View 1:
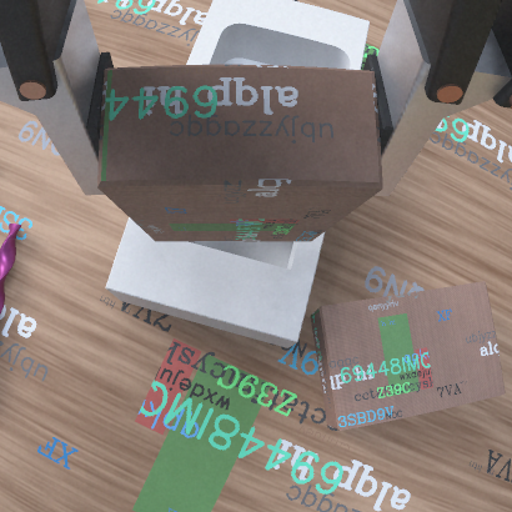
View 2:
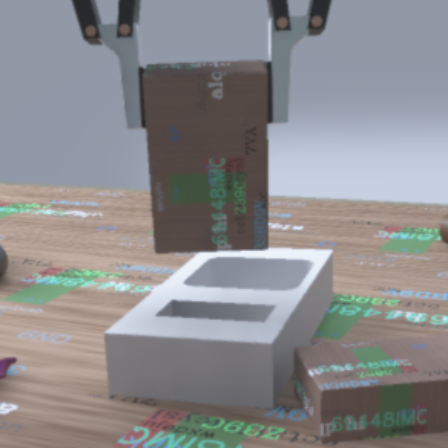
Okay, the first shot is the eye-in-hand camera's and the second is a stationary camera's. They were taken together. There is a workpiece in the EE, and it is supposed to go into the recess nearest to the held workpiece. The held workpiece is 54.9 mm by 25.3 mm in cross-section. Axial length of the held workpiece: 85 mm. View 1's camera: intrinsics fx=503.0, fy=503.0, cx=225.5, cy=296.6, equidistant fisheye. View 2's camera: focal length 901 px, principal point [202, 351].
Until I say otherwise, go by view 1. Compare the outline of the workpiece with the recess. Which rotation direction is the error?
Counterclockwise
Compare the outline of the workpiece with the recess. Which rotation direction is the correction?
Clockwise
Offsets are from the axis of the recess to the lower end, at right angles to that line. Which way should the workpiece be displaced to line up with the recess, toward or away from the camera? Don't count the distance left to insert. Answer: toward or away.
away
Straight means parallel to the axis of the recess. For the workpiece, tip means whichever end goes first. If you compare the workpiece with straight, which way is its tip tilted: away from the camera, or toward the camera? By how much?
Away from the camera, 9 degrees
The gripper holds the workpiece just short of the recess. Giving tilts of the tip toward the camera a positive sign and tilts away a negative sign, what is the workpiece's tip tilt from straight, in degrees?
-9°
